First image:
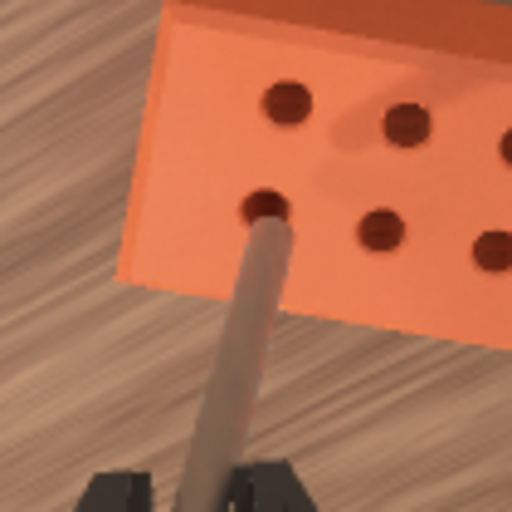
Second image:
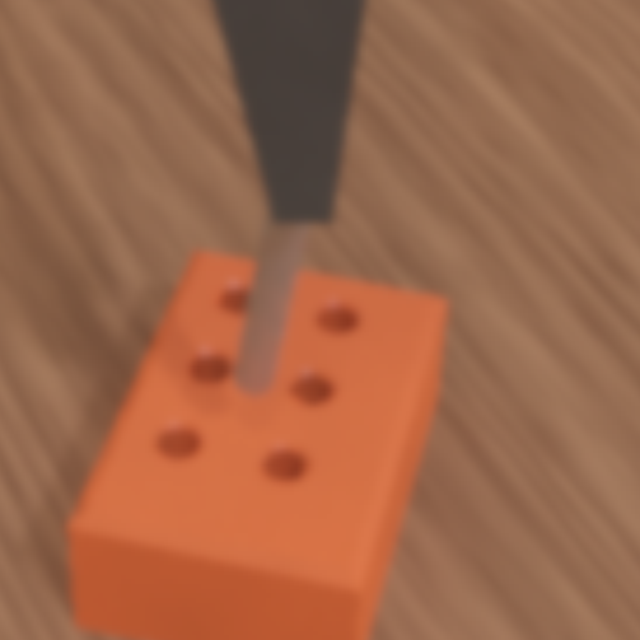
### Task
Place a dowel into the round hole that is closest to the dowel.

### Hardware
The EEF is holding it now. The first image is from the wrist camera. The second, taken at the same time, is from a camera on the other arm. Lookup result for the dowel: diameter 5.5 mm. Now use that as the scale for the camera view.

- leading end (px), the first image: (272, 235)
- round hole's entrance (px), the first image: (266, 212)
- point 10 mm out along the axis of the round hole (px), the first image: (263, 251)
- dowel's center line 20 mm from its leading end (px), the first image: (243, 345)
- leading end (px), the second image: (253, 379)
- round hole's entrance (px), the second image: (285, 462)
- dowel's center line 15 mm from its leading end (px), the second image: (268, 309)
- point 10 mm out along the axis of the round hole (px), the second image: (286, 411)
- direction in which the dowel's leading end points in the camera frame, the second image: [-0.16, 0.65, 0.74]
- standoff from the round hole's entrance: 14.5 mm
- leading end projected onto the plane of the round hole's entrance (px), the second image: (251, 454)
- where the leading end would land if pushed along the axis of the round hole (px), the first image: (274, 179)
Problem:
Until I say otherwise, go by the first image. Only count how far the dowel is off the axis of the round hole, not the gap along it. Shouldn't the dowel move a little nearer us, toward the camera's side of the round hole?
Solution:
No
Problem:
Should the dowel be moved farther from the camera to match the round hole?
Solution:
Yes
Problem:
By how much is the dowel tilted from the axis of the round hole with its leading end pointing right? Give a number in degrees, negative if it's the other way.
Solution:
7
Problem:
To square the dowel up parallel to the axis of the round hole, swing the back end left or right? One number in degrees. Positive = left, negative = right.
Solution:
-7
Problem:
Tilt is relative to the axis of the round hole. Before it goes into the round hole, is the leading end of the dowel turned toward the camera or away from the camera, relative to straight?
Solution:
toward
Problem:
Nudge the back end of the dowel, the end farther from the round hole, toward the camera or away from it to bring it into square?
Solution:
Toward the camera
